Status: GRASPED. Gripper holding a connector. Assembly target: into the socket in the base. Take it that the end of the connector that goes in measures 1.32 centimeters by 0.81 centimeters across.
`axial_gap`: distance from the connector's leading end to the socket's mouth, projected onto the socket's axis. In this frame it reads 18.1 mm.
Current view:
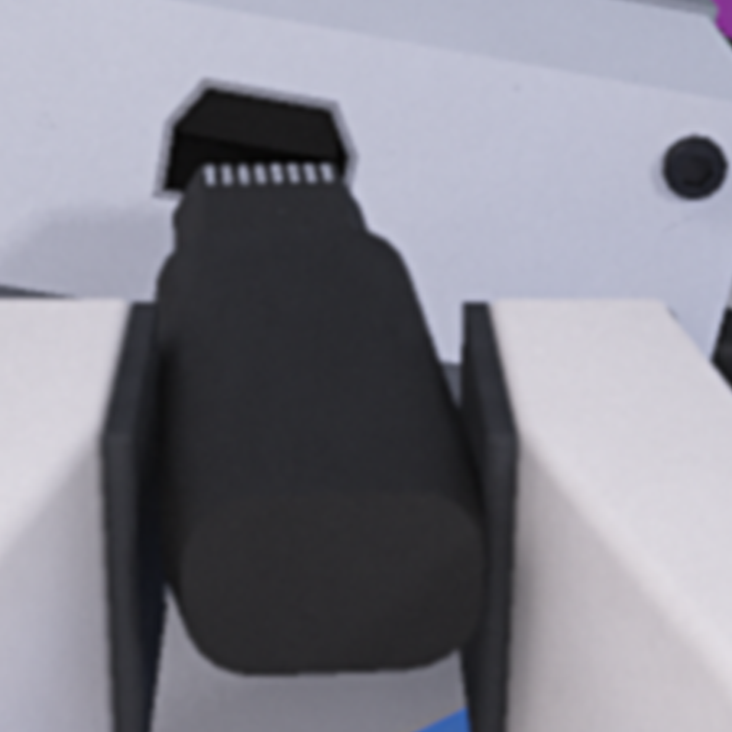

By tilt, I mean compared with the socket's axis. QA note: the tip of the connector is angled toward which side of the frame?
Left

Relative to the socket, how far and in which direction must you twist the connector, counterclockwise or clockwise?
Twist it 10° clockwise.

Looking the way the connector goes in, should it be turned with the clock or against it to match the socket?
With it
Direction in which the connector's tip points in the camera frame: [-0.08, -0.41, 0.91]
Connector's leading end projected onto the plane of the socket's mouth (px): (271, 146)
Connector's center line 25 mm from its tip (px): (292, 358)

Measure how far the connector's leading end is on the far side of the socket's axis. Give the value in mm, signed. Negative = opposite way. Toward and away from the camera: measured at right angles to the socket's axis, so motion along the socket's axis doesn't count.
-0.5

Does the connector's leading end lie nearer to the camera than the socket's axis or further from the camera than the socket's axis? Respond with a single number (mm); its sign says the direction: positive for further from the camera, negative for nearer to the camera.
-0.5
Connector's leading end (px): (267, 220)
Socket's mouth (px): (259, 152)
